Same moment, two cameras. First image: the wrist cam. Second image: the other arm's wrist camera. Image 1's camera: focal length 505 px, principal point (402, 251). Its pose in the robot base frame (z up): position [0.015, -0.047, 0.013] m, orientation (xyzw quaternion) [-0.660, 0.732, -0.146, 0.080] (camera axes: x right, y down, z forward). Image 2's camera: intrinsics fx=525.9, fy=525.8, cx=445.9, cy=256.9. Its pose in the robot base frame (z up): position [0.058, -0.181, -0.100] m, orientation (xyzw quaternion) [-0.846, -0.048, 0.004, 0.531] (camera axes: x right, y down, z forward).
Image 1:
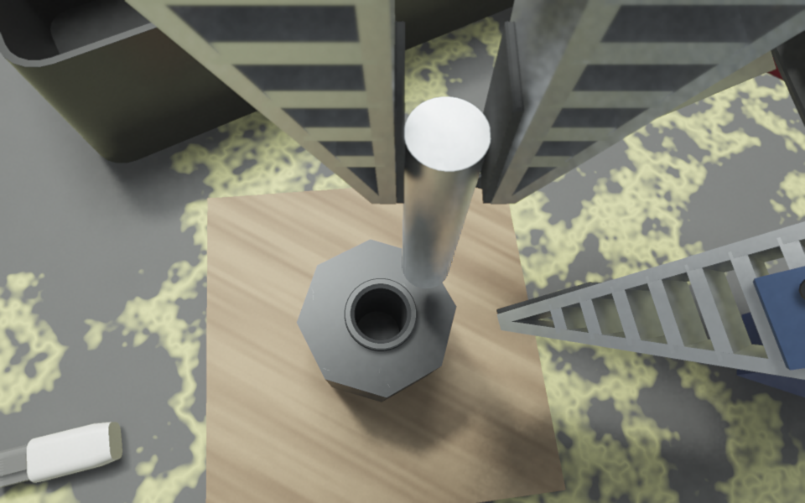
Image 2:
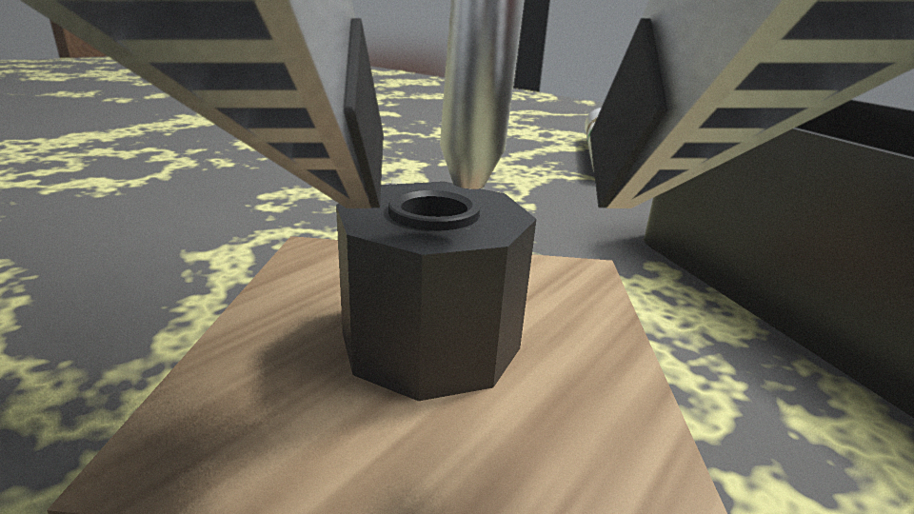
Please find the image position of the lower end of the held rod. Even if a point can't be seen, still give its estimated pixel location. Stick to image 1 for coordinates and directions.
(424, 274)

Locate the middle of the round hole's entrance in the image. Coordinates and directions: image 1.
(380, 313)

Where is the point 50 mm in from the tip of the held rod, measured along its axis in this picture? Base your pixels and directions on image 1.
(435, 203)

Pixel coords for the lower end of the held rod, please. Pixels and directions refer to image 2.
(468, 184)

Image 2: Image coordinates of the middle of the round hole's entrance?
(434, 202)

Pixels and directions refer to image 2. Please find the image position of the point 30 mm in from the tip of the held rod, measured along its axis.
(483, 37)

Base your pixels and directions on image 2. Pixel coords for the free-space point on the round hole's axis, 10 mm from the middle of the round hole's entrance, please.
(435, 164)

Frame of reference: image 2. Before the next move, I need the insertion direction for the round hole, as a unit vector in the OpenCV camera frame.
[-0.04, 0.90, 0.44]

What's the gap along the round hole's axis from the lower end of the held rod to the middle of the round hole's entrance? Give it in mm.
10 mm

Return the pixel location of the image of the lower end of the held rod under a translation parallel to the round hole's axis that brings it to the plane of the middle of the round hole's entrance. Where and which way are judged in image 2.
(465, 226)

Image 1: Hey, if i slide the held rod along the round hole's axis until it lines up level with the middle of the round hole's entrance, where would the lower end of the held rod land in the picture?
(420, 282)

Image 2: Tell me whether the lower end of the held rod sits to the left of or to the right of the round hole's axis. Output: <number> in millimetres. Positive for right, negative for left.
+8

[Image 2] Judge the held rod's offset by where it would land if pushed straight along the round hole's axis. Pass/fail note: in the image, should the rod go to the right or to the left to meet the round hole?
To the left

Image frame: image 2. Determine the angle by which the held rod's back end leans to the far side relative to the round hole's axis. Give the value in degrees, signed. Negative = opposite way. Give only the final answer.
+4

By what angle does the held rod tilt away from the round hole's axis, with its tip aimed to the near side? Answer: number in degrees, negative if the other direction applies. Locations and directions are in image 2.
+4

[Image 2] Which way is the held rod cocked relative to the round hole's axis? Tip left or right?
left

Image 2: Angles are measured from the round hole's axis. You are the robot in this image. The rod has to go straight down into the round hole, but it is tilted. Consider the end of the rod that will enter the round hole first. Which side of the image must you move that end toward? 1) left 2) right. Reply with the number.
2

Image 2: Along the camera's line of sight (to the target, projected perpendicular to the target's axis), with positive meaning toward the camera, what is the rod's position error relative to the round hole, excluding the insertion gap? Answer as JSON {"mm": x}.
{"mm": 14}
